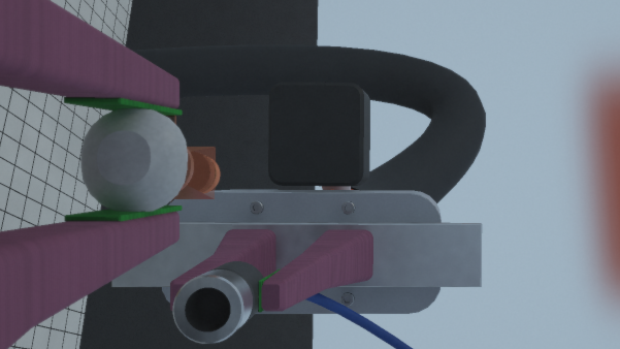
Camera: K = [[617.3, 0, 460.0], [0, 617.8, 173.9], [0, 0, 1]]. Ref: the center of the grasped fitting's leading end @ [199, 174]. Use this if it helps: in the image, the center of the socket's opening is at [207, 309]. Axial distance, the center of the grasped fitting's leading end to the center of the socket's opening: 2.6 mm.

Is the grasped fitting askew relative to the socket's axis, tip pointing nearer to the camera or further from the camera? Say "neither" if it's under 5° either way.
Further

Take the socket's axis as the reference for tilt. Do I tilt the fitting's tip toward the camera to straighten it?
Yes.

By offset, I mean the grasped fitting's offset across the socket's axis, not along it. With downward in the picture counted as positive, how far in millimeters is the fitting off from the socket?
-28.0 mm

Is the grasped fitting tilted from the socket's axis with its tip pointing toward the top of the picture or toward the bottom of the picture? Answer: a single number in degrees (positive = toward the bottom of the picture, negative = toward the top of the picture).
1

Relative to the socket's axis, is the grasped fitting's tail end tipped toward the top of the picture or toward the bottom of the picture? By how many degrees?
Up, 1°
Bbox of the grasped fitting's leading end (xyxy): [179, 155, 219, 193]
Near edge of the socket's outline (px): [229, 302]
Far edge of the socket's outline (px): [185, 317]
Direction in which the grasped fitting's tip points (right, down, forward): [-0.18, 0.05, 0.98]
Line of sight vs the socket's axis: 21°
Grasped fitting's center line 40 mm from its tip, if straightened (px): [108, 173]
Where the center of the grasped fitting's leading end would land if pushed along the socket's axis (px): [203, 174]
